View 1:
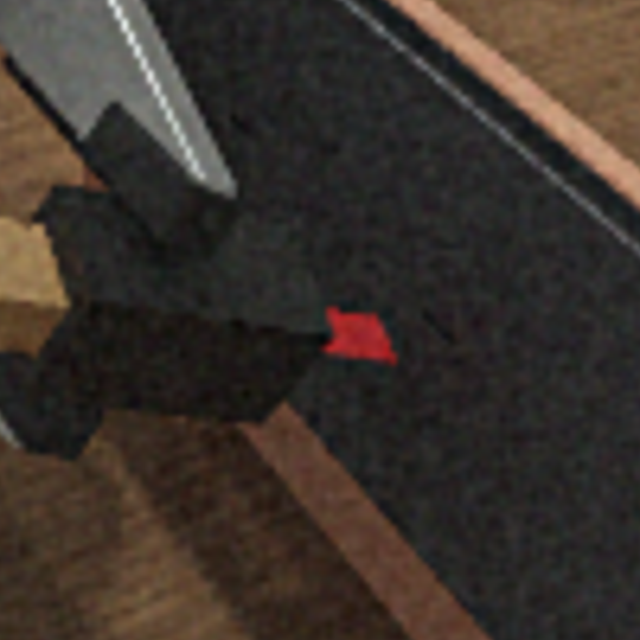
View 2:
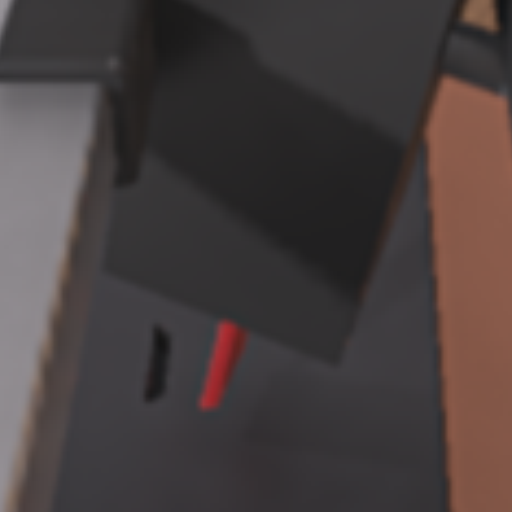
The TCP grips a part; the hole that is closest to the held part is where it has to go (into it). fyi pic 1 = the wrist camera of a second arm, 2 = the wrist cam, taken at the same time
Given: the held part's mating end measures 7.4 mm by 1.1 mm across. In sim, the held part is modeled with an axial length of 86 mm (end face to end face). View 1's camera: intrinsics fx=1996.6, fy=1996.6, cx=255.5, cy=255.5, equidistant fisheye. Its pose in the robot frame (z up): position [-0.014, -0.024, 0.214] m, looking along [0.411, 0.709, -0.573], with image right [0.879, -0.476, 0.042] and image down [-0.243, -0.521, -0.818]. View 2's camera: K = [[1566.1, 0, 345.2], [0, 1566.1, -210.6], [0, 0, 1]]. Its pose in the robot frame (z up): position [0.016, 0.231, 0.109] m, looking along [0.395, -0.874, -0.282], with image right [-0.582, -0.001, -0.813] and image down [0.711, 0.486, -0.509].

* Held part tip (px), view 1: (384, 341)
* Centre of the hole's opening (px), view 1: (436, 326)
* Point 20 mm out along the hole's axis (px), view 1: (327, 293)
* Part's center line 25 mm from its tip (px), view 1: (225, 318)
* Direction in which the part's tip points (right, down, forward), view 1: [0.81, 0.14, 0.56]
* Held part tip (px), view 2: (224, 375)
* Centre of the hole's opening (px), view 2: (159, 362)
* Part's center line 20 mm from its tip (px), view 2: (269, 201)
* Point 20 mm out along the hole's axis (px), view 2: (161, 179)
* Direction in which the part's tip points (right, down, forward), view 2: [-0.20, 0.82, 0.53]
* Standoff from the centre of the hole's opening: 3 mm
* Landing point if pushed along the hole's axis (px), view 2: (223, 400)
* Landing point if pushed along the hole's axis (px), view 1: (400, 346)
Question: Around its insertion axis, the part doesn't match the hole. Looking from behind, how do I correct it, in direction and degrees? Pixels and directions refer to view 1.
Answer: Counter-clockwise by 17°
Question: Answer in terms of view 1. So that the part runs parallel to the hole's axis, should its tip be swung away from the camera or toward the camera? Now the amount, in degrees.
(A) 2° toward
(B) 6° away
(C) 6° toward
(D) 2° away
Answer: B
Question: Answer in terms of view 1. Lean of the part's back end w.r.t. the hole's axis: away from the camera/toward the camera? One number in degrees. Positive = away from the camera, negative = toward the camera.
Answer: 6
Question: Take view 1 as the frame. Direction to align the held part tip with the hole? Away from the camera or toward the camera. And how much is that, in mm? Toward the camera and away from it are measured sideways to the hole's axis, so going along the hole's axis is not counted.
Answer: Toward, 5 mm
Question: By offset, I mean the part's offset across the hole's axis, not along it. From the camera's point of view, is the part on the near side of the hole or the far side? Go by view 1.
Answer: The far side.
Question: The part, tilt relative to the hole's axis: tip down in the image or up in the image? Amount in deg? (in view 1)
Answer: Up, 6°
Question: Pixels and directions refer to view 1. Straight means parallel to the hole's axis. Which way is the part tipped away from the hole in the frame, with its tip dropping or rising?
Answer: rising
